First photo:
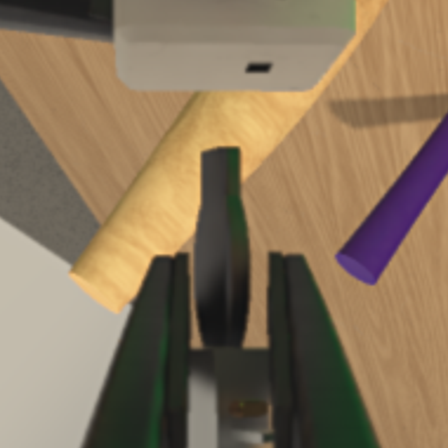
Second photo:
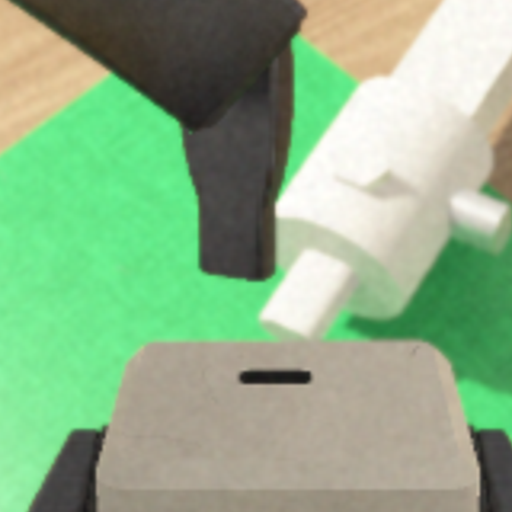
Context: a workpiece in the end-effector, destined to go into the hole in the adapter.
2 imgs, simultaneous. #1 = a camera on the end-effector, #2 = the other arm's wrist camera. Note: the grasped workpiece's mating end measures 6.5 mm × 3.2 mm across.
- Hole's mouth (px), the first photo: (258, 68)
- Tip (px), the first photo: (220, 149)
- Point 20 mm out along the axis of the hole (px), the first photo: (260, 215)
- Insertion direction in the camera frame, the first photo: [-0.01, -0.99, 0.17]
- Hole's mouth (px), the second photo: (275, 377)
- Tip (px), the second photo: (237, 273)
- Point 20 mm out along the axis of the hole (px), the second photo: (274, 159)
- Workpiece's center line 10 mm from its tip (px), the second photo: (236, 156)
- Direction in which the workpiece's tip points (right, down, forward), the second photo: [0.00, 0.93, 0.36]
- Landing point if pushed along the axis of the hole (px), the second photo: (239, 401)
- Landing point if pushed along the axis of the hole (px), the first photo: (219, 62)

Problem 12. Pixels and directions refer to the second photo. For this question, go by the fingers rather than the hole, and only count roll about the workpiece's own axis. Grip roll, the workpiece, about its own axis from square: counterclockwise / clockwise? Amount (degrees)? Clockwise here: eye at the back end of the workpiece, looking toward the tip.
Clockwise, 31 degrees

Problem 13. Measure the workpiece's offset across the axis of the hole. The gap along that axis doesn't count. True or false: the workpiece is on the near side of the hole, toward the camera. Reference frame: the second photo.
True

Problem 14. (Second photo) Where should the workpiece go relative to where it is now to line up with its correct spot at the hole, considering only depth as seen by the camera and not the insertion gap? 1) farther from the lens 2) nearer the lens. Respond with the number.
1

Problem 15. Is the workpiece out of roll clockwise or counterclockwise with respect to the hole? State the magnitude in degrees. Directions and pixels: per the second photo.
Clockwise, 26 degrees

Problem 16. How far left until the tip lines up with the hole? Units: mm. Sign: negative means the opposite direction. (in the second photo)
-3.2

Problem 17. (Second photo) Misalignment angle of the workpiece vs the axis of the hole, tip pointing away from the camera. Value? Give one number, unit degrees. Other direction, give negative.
0
